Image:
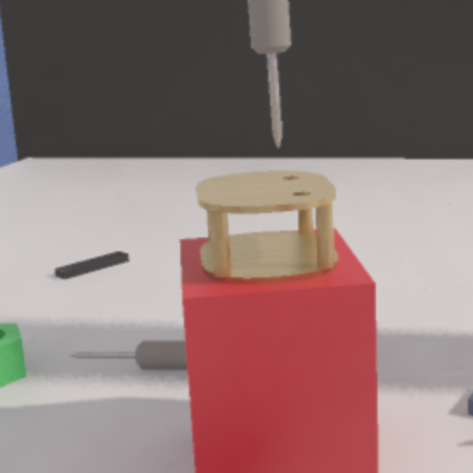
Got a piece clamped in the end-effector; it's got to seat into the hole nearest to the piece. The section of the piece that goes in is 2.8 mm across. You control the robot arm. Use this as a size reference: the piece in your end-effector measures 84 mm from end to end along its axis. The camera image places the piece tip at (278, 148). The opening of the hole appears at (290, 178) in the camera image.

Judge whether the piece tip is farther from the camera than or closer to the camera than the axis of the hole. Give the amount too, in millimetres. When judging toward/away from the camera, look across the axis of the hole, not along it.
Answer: Can't tell exactly from this view: probably between 8.0 mm closer and 4.0 mm farther. A closer look or another angle would help.
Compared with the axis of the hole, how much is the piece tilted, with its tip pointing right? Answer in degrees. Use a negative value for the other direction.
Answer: 1
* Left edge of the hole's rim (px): (281, 178)
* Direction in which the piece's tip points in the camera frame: [0.07, 0.96, 0.26]
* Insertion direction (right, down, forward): [0.04, 0.97, 0.25]
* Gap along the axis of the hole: 9.8 mm
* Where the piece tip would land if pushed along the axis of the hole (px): (279, 179)
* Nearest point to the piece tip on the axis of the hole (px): (289, 147)
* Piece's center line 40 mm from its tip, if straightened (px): (272, 15)
